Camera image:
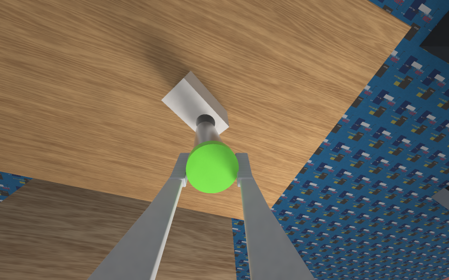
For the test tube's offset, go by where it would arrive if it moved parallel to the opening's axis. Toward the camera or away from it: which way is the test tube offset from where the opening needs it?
Away

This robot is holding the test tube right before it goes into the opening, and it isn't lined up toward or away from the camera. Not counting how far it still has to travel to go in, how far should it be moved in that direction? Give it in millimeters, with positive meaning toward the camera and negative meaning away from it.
+4.9 mm

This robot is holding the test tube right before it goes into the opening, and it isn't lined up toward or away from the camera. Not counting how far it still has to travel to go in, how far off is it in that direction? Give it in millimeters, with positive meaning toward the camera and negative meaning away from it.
-4.9 mm

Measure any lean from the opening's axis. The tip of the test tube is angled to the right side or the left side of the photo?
It is angled to the left side.

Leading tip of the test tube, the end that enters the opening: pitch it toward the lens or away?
Toward the lens
